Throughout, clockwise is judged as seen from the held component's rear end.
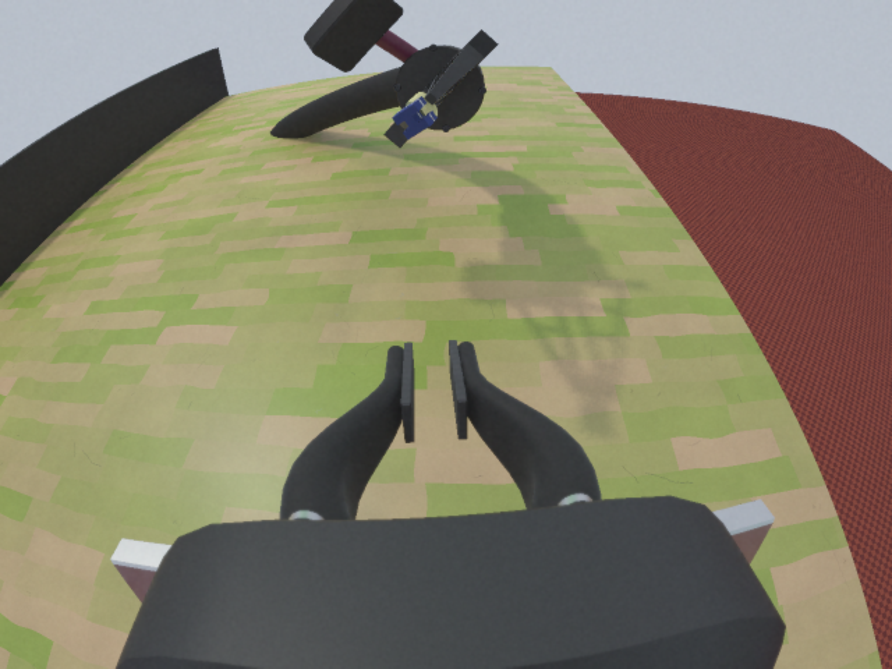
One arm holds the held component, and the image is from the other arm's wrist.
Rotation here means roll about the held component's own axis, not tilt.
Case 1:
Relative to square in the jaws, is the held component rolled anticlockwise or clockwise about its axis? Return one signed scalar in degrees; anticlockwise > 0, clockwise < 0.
+15
